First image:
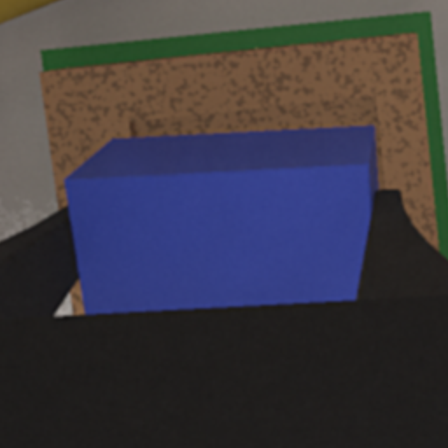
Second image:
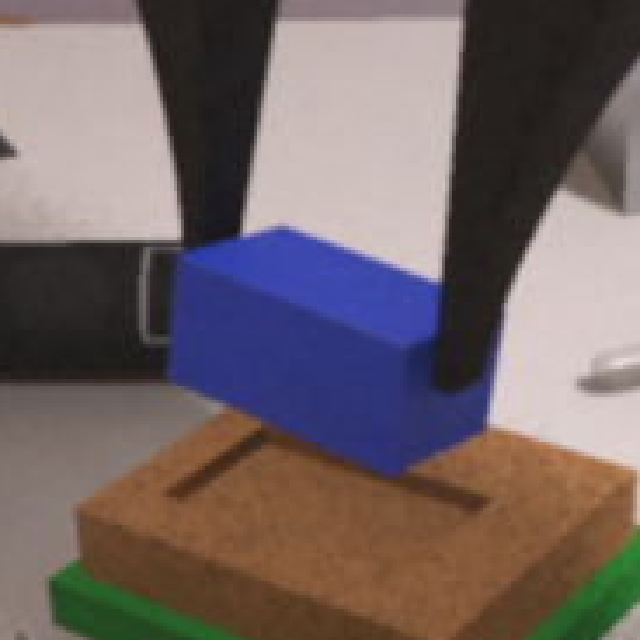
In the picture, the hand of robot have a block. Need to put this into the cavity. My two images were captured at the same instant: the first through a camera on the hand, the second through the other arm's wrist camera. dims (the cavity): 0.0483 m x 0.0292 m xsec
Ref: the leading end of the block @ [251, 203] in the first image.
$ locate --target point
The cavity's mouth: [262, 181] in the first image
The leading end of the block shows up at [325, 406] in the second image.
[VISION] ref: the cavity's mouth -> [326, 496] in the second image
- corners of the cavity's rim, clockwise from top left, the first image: [128, 122], [375, 95], [390, 238], [148, 267]
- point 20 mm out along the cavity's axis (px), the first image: [248, 203]
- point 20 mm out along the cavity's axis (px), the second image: [322, 390]
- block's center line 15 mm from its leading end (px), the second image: [336, 320]
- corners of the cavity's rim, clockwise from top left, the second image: [160, 494], [264, 423], [494, 498], [397, 579]
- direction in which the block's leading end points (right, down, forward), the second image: [-0.12, 0.86, 0.50]
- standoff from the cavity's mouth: 16.7 mm
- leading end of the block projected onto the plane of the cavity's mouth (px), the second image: [329, 494]
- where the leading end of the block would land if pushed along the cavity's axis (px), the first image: [262, 184]
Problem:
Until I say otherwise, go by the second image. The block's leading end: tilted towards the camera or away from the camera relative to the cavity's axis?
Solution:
towards
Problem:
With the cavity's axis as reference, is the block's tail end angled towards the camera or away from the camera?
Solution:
away
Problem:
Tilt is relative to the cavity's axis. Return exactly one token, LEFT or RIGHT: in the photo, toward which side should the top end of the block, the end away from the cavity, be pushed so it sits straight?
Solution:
LEFT
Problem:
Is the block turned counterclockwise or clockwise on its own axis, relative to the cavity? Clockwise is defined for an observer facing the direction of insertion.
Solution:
clockwise
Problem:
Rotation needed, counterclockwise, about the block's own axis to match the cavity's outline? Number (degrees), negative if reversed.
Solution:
3
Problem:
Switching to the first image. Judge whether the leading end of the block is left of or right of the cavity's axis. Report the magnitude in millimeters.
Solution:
0.1 mm right
